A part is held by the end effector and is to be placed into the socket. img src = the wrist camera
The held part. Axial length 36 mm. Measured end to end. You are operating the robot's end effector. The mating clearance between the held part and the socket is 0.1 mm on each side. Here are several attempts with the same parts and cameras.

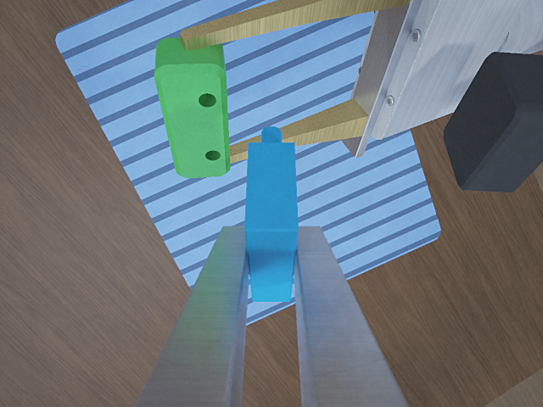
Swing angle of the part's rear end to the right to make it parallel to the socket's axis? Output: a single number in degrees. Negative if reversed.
+7

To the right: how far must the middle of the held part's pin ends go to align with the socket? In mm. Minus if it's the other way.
-19

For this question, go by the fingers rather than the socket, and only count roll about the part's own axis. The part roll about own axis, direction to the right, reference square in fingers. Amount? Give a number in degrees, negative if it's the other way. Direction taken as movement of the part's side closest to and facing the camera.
0
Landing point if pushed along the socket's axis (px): (261, 102)
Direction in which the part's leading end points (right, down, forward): [0.00, -0.83, 0.57]

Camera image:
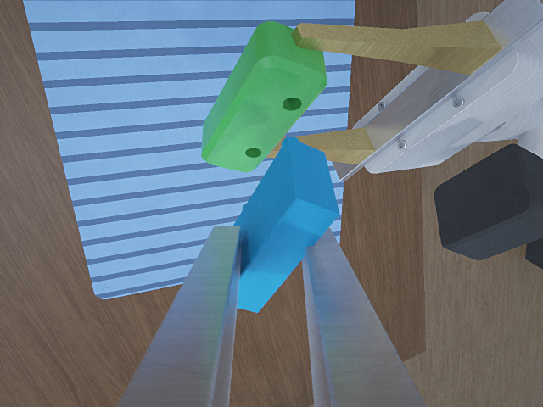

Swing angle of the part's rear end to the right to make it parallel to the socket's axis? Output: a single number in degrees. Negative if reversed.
-1

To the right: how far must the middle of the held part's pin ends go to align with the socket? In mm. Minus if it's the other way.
+1

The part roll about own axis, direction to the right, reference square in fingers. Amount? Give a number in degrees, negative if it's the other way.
+27
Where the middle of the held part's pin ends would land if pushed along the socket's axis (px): (267, 134)
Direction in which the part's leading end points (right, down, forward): [-0.04, -0.66, 0.75]

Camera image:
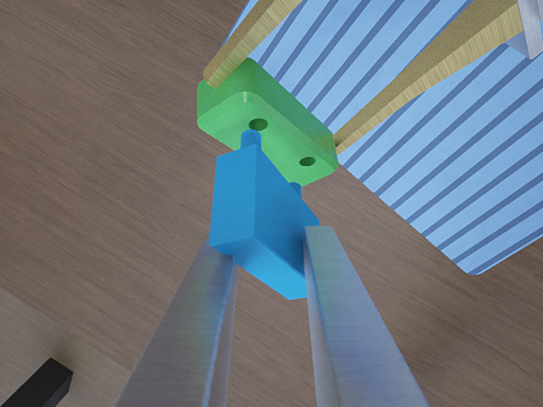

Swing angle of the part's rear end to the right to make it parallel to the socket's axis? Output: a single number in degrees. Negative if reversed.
+5

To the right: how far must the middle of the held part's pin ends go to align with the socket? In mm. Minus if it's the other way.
+4

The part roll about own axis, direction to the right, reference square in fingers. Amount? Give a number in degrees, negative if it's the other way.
-27
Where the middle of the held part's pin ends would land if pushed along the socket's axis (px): (270, 133)
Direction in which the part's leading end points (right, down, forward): [0.00, -0.85, 0.53]
